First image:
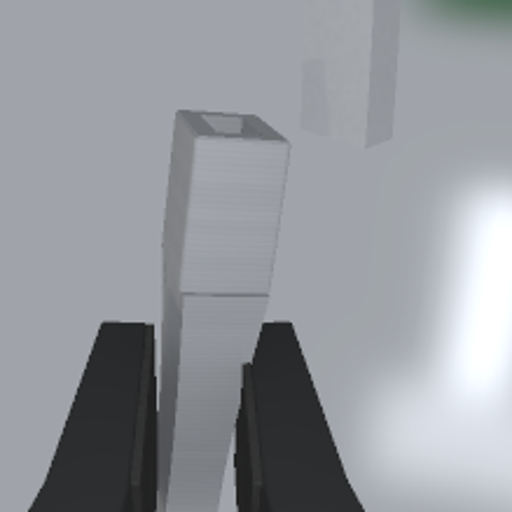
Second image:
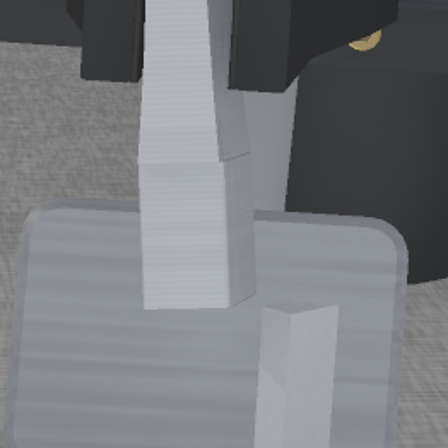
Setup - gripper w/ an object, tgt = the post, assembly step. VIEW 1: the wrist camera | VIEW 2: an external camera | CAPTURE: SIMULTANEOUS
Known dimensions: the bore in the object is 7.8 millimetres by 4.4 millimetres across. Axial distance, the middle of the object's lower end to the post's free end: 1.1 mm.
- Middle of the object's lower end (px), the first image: [230, 124]
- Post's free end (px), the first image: [345, 133]
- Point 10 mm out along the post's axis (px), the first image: [338, 235]
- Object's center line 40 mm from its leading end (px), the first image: [187, 465]
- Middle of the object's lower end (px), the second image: [201, 303]
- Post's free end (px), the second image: [301, 305]
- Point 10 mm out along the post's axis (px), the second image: [307, 212]
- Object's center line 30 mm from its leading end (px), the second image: [189, 10]
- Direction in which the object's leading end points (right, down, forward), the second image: [0.03, 1.00, 0.04]
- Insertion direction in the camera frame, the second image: [-0.08, 0.99, 0.13]
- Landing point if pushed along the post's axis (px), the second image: [200, 314]
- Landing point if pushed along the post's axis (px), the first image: [230, 113]
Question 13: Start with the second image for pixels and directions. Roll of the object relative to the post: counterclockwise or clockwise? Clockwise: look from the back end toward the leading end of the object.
Counterclockwise
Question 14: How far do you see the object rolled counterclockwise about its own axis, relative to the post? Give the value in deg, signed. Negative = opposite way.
31
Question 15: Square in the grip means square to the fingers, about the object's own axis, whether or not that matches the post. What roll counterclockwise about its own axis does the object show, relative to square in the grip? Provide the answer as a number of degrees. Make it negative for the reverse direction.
-11
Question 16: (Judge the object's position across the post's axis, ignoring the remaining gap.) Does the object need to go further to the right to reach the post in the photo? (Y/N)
Y
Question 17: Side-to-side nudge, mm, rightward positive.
10.3 mm
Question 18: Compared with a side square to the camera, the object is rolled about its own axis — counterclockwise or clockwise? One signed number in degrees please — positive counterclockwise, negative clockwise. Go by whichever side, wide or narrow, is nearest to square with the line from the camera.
-15
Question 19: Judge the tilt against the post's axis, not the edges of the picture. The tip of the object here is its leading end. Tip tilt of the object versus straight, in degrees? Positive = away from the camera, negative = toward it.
-6°
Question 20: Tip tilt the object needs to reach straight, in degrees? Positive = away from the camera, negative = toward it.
+6°
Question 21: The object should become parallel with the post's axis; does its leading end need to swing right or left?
Left
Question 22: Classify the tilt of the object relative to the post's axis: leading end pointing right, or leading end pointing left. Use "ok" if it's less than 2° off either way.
Right
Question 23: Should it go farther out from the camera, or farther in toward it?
Farther out from the camera, 6.1 mm.
